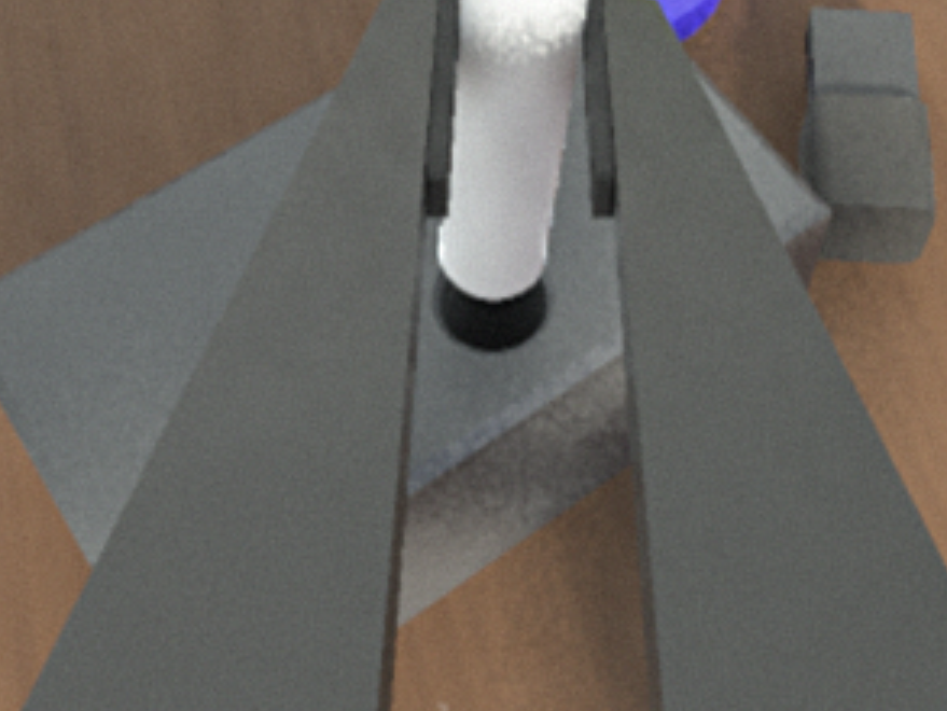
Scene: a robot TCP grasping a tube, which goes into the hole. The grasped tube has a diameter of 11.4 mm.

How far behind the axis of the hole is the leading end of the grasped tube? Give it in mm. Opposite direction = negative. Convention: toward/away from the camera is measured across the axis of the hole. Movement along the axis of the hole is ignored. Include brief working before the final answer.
Leading end at (491, 258), hole at (493, 298)
Gap along the axis ≈ 12.1 mm
Pushed straight in, it lands at (493, 307)
Its miss has a component of 9.5 px toward the viewer
Scale that way ≈ 7.94 px/mm
Offset = 9.5 / 7.94 = 1.2 mm
So: -1.2

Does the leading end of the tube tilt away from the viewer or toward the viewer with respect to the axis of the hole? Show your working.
If it were straight, the tube would be seen about 27° from end-on
It's seen about 35° from end-on
Its rear end leans 35 - 27 = 8° away from the viewer, so its leading end points toward the viewer
So: toward
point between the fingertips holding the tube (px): (520, 9)
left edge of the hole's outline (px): (438, 300)
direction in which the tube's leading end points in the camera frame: [-0.08, 0.68, 0.73]
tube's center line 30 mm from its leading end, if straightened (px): (487, 110)
